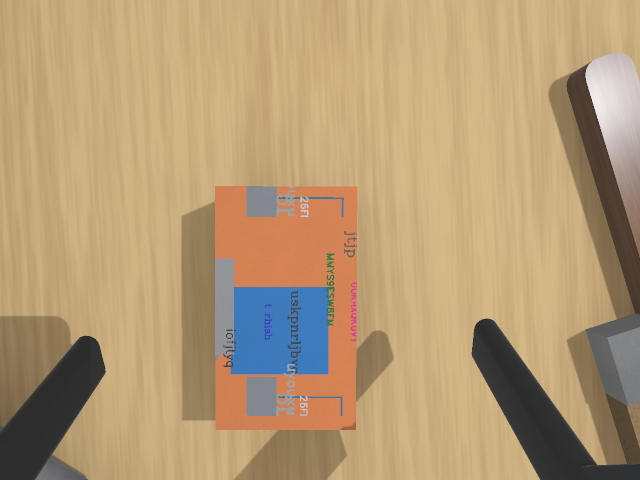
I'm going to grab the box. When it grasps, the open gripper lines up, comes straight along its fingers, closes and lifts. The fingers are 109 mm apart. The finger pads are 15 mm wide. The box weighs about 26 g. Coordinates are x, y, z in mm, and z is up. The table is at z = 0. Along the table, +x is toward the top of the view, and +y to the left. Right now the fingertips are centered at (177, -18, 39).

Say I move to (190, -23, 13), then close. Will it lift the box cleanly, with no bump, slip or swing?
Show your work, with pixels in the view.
Open fingertips: (152, 295) and (461, 282)
Their height above the table: 13 mm
Way in: clear.
The fingers overlap it by 21 mm from their tips.
Width at the pads: 44 mm
Once gripped, the pads press on it head-on.
Weight: about 26 g
Center of mass: (288, 301)
The pads can hold that.
Answer: Yes

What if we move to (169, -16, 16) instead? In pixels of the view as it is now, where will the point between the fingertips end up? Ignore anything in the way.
(285, 351)
